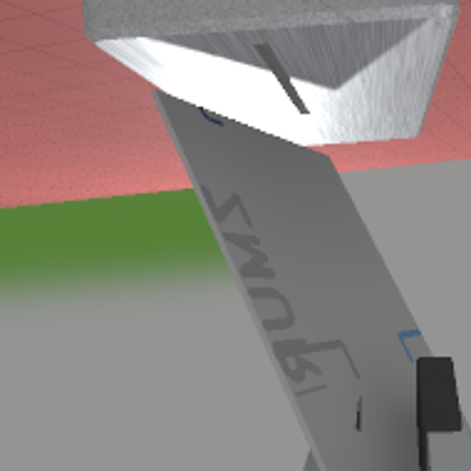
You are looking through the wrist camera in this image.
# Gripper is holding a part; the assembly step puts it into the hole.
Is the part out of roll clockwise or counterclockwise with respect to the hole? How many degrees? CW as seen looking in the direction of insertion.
counterclockwise, 22°
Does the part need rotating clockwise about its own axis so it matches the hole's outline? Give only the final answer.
yes
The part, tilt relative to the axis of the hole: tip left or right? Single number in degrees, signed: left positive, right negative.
20
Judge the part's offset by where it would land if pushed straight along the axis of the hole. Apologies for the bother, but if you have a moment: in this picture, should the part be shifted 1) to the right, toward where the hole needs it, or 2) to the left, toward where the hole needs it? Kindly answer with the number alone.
1
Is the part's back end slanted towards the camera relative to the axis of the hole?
yes
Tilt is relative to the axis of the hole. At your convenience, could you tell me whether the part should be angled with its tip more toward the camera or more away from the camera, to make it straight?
Toward
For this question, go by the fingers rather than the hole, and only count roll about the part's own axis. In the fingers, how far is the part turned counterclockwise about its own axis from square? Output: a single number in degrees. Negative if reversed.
26
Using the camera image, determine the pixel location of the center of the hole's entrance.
(288, 86)
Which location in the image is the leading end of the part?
(257, 129)
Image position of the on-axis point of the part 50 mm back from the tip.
(379, 377)
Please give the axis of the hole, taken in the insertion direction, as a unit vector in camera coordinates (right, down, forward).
[-0.08, -1.00, 0.02]
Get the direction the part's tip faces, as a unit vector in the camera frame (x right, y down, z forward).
[-0.46, -0.85, 0.27]
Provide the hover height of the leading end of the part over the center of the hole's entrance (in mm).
8 mm
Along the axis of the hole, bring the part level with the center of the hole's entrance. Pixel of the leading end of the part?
(254, 87)
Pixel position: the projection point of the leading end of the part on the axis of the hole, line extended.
(291, 128)
